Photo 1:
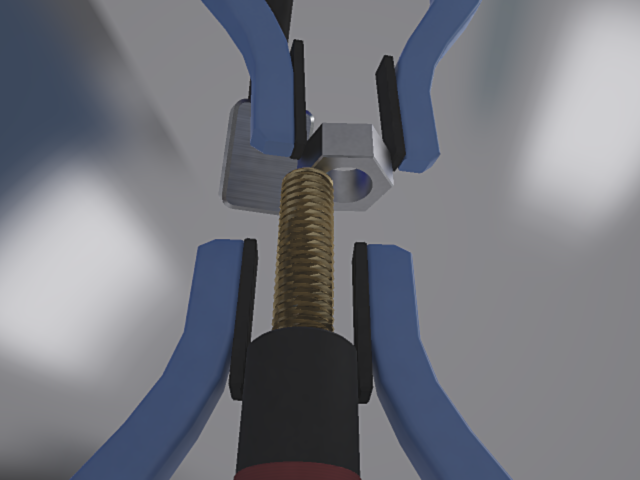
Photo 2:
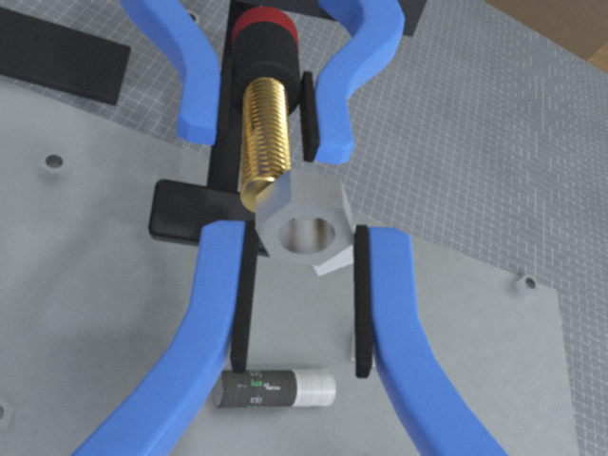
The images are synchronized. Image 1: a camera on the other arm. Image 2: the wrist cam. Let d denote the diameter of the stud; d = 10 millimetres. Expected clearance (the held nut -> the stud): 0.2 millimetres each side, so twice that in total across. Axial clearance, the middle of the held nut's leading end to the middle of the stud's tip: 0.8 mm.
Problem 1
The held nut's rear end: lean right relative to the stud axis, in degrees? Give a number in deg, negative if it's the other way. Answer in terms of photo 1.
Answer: 0
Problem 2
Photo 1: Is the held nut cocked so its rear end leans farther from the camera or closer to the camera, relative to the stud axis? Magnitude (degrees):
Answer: closer, 1 degree
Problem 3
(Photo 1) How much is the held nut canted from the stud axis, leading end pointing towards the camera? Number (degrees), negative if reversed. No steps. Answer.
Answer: -1
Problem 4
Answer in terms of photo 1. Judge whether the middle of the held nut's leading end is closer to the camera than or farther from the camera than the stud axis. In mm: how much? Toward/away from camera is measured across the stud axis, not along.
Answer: farther, 1.3 mm
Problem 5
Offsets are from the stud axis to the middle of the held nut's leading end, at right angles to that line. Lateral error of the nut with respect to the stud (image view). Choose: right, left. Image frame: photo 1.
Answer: Right
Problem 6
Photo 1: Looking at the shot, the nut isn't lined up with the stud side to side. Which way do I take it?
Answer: Left
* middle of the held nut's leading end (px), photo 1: (345,185)
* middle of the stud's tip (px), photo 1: (307,184)
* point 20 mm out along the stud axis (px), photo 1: (309,112)
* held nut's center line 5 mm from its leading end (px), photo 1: (344,166)
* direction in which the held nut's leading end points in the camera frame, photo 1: [0.00, 0.82, -0.58]
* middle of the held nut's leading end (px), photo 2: (304,202)
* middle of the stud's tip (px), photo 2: (266,197)
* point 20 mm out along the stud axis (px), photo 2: (266,282)
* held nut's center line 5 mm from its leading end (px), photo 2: (305,221)
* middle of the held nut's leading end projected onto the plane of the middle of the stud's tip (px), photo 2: (304,198)
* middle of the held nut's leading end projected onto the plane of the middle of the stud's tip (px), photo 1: (345,189)
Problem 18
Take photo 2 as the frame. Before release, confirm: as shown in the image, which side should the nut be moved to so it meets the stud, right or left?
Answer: Left
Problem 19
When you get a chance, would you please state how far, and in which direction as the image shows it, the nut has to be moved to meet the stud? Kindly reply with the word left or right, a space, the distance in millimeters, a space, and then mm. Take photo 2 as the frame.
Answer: left 7.2 mm
